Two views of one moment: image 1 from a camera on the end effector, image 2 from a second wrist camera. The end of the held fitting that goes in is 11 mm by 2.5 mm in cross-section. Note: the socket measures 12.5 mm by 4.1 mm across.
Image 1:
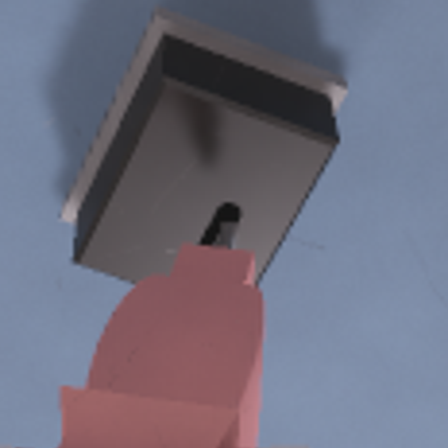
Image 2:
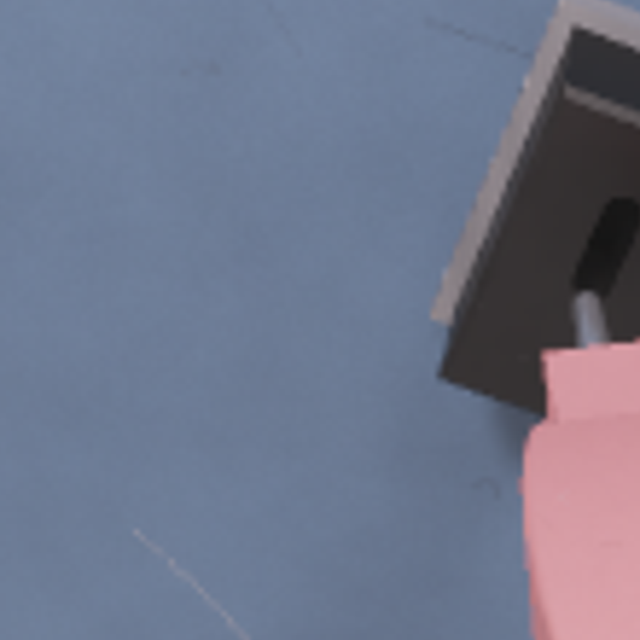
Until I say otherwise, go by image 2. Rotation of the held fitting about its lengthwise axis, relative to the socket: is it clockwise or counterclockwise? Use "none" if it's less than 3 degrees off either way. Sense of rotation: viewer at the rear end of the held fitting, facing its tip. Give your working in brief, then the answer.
Across its tip, its midline runs from (575, 337) to (600, 334)
Matched to the socket, that would run from (576, 333) to (599, 338)
So it's rolled about 23° counterclockwise
Answer: Counterclockwise

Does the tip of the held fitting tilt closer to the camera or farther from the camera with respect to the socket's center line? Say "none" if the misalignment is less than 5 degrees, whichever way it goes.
none

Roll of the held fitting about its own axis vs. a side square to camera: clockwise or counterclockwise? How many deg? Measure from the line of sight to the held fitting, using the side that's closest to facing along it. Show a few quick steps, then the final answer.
Across its tip, its midline runs from (575, 337) to (600, 334)
Square to the camera, that would run from (575, 338) to (600, 332)
So it's rolled about 8° clockwise
Answer: Clockwise, 8 degrees

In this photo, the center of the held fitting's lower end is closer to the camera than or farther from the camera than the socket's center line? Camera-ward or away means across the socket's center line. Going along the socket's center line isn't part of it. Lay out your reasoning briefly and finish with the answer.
Image 2: tip at (587, 335), socket at (607, 249)
Image 1: tip at (229, 252), socket at (217, 234)
Let g be the gap along the axis, d the offset away from image 2's camera, and s the offset to the right in image 2
s ≈ -0.8 mm
In image 2 it looks 8.4 mm out along the axis: 0.51 g + 0.86 d = 8.4
In image 1 it looks 2.8 mm out along the axis: 0.58 g - 0.79 d - 0.17 s = 2.8
Solving: g = 9.9 mm, d = 3.9 mm
Answer: Farther

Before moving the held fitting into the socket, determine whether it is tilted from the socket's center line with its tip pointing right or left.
Left

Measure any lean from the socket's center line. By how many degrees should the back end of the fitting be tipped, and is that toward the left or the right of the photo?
13°, toward the left.
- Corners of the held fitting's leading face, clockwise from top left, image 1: (222, 221), (238, 223), (236, 283), (220, 281)
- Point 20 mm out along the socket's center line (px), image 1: (221, 315)
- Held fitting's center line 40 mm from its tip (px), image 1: (174, 412)
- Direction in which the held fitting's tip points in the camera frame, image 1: [0.21, -0.30, 0.93]
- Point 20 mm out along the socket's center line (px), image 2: (592, 361)
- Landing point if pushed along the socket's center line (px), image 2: (595, 281)
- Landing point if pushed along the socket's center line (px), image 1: (226, 214)

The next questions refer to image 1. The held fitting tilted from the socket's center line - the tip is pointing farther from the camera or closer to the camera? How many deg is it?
Farther, 7 degrees

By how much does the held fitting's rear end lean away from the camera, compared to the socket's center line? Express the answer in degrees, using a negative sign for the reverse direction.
-7
